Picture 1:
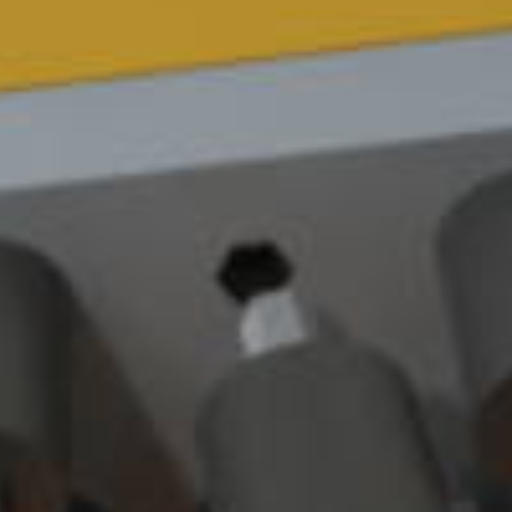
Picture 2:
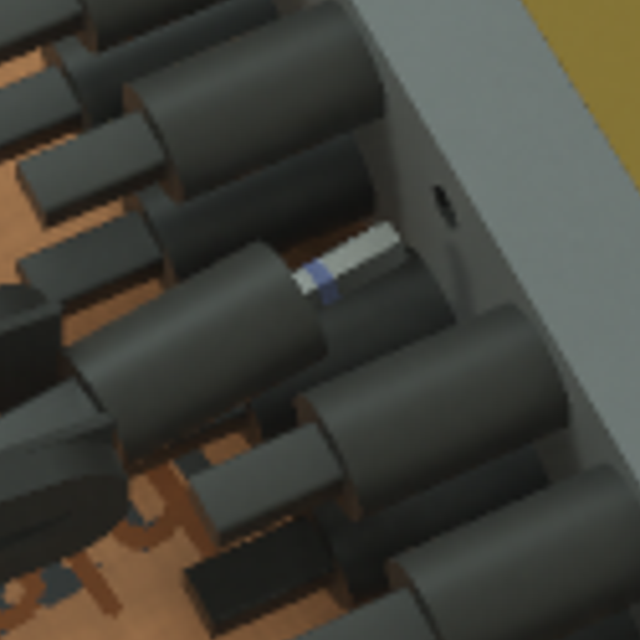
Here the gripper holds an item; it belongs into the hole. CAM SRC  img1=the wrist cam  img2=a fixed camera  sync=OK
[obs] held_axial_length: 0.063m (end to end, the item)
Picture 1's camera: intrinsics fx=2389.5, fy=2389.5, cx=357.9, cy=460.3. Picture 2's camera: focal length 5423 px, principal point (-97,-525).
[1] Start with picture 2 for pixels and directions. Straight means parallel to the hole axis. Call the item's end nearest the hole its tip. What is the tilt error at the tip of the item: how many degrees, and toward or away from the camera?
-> 2° away from the camera
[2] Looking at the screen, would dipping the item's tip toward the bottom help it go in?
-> Yes
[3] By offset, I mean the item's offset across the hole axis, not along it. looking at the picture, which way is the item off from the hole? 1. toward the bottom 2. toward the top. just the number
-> 1
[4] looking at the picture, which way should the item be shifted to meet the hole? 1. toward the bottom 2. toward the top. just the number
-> 2
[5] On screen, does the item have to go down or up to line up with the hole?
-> Up
